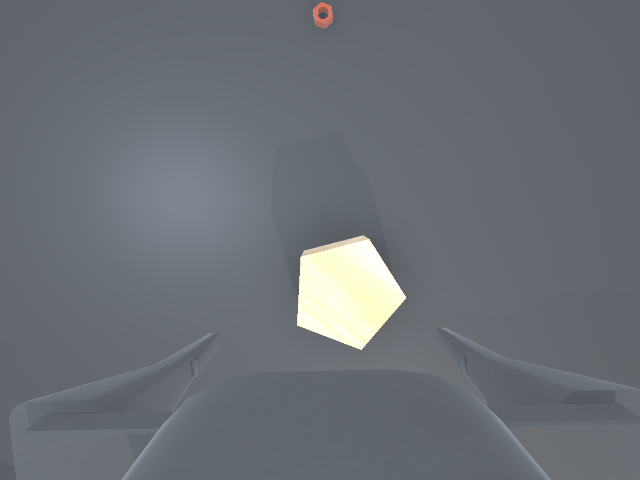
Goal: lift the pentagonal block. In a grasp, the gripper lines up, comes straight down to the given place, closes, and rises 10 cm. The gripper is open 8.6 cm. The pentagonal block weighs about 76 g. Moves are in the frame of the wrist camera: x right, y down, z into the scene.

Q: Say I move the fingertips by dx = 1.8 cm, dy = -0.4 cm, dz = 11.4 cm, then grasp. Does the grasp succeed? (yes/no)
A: yes
